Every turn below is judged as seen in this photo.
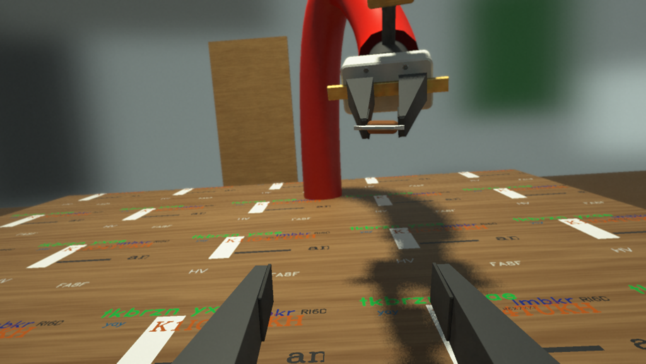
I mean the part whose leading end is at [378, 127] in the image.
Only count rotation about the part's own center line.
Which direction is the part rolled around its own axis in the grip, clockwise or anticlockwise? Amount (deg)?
3 deg clockwise
